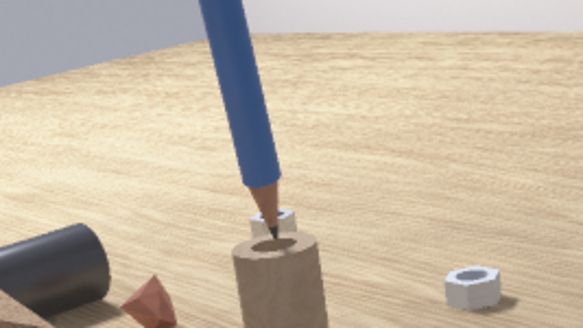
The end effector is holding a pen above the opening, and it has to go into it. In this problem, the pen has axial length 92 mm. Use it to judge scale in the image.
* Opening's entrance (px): (274, 245)
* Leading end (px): (275, 238)
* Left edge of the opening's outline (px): (251, 248)
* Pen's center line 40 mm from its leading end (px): (231, 46)
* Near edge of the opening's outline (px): (274, 251)
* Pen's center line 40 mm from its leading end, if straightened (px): (242, 31)
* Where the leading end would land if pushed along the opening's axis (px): (276, 245)
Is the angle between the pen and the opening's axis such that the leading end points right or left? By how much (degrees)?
Right, 4 deg
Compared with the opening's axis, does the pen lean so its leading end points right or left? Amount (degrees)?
Right, 4 deg
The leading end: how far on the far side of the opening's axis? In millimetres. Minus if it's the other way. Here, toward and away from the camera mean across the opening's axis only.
-1
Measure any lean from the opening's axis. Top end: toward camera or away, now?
toward
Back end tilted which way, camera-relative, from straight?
Toward the camera.
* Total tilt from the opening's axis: 15 deg
